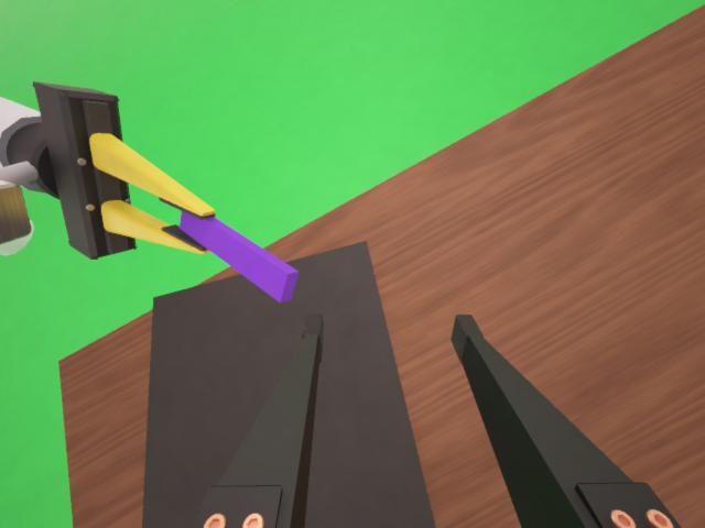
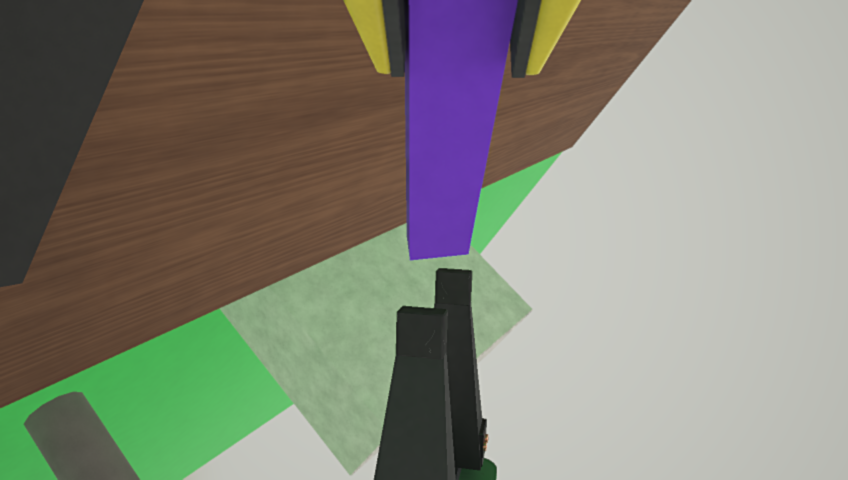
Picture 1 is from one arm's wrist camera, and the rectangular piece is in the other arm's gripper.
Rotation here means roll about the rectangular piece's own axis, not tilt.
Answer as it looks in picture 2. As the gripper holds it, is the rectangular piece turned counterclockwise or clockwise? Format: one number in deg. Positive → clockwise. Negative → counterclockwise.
-9
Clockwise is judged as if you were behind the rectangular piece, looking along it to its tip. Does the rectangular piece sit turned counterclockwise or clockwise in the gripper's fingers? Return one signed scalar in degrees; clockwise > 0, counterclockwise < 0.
-9
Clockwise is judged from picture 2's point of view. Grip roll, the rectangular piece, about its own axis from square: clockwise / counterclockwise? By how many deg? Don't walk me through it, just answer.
counterclockwise, 9°
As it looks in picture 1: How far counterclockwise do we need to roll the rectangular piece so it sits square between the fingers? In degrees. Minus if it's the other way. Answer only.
9
